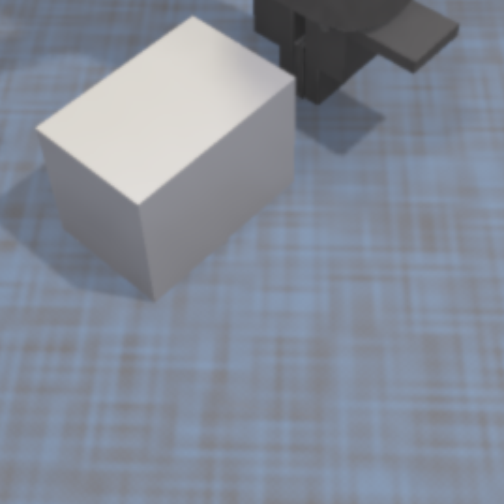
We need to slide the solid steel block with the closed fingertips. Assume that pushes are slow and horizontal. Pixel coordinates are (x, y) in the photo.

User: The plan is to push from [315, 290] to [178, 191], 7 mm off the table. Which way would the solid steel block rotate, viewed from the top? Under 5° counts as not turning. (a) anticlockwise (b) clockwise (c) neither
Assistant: c

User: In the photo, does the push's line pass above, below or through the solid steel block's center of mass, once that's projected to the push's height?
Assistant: Through it

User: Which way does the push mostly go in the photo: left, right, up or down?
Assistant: left
